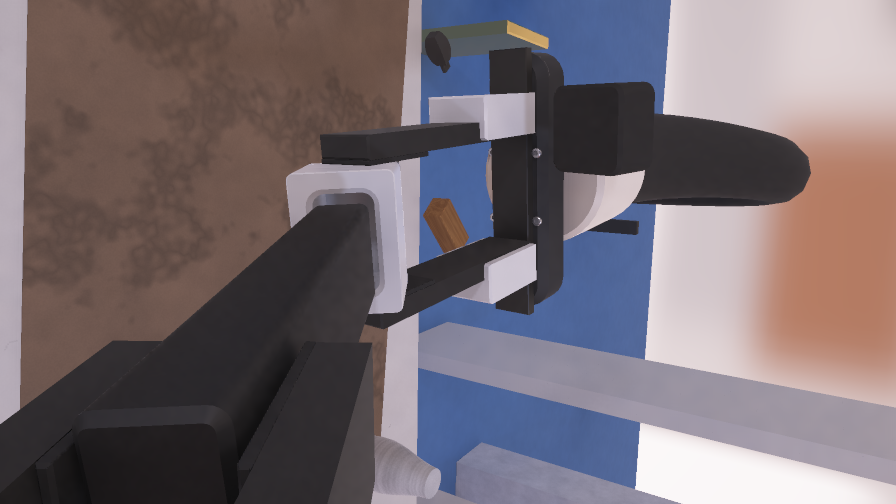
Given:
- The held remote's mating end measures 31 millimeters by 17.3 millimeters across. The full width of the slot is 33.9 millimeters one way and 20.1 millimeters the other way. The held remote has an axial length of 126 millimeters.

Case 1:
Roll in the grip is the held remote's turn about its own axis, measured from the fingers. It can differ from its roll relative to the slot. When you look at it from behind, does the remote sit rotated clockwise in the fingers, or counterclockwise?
counterclockwise

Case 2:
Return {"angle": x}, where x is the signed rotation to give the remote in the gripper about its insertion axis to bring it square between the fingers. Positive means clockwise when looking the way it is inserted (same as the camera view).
{"angle": 3}

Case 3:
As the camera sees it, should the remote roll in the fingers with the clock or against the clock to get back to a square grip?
with the clock

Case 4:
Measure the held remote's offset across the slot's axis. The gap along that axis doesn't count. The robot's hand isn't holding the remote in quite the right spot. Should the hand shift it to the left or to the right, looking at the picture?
It should shift it to the left.
